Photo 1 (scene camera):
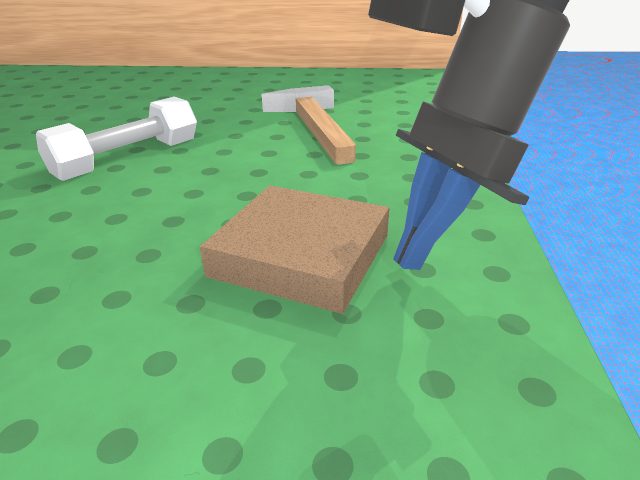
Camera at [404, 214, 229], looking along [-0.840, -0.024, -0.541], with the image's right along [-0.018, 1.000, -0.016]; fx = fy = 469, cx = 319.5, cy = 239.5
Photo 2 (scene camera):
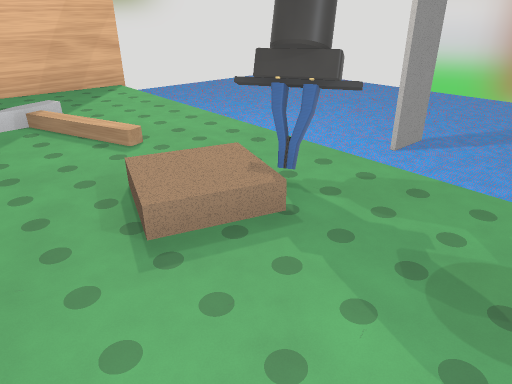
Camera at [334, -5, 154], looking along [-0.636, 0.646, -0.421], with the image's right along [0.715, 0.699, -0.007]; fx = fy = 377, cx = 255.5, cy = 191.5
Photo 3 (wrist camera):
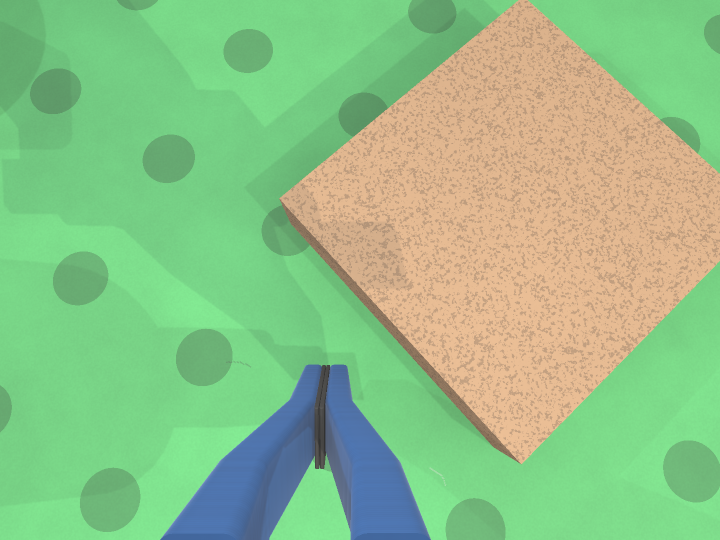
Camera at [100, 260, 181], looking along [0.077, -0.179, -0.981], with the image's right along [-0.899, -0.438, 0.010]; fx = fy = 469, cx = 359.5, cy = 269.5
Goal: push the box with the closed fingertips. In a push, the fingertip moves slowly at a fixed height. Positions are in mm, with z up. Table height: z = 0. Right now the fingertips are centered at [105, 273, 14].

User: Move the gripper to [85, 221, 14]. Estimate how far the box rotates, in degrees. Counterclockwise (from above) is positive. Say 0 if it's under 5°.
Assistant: 0

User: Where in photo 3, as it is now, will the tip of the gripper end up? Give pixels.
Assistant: [440, 283]

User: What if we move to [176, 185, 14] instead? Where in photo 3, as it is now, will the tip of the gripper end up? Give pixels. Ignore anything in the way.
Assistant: [266, 100]
